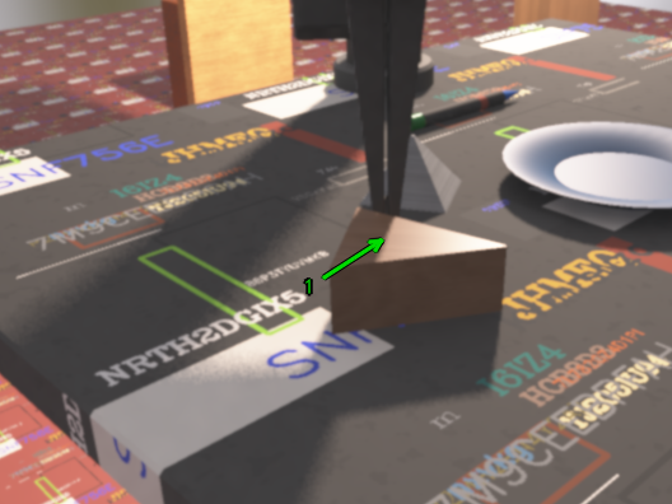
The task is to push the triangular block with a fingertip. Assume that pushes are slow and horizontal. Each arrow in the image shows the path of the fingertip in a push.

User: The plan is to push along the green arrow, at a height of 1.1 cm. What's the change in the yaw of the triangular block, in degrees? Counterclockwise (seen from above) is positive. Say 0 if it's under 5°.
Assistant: -18
